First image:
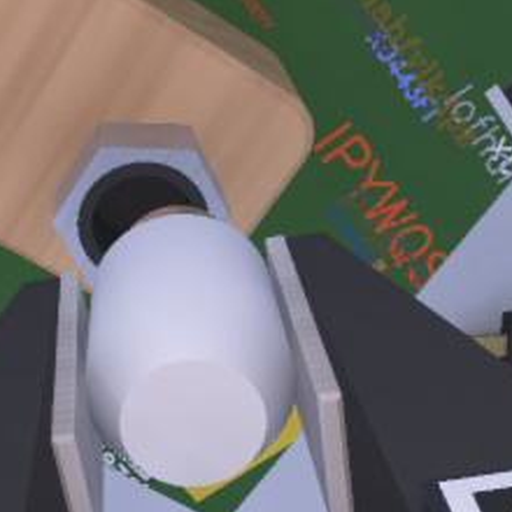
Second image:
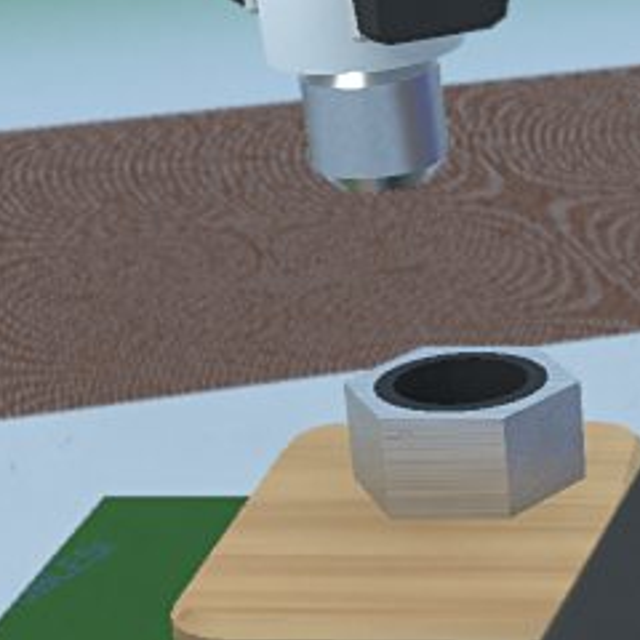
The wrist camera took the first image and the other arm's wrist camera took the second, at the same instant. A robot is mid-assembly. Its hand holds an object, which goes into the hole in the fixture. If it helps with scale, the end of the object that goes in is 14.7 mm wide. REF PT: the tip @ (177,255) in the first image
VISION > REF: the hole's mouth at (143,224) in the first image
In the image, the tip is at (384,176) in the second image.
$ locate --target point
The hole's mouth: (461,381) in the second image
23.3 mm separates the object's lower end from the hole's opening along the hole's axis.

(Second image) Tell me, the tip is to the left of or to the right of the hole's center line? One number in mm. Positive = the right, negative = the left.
-6.4
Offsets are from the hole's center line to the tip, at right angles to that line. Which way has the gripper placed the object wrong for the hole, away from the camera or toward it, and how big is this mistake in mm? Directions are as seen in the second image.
Away from the camera, 1.4 mm.
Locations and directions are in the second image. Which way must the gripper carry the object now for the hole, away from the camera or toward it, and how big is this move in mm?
Toward the camera, 1.4 mm.
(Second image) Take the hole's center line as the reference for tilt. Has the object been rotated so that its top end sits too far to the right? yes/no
no
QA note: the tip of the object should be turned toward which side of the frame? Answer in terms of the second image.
Left
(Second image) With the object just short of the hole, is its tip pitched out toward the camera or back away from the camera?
Back away from the camera
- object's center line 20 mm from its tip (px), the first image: (183,321)
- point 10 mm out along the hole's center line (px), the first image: (146,252)
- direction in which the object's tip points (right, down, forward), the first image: [0.04, -0.42, 0.91]
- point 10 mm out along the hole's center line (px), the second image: (453,295)
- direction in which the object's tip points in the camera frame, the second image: [0.08, 0.89, 0.46]
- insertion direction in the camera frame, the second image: [0.04, 0.91, 0.41]
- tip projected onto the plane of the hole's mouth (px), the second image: (403,381)
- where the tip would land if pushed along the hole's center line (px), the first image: (167,188)
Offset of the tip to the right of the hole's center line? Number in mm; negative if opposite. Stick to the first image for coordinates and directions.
4.1
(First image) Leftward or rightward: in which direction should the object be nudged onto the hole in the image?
Leftward
